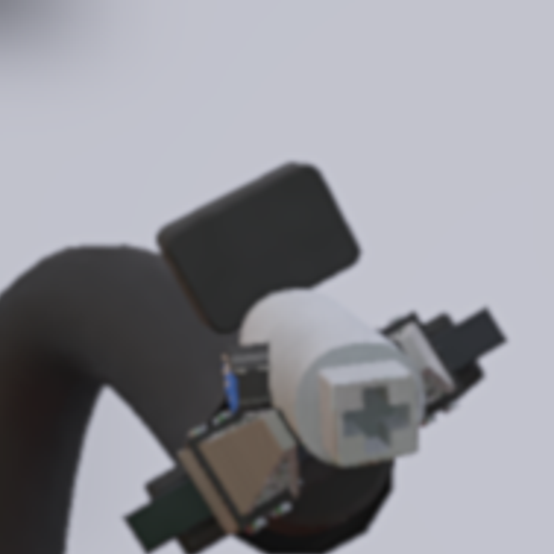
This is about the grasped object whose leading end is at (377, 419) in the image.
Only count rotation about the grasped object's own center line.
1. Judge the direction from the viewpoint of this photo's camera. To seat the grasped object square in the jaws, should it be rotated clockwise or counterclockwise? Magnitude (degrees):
23° counterclockwise
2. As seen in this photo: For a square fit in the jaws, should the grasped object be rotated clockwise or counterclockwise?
counterclockwise
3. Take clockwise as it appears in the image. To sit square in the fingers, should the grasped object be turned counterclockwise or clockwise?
counterclockwise
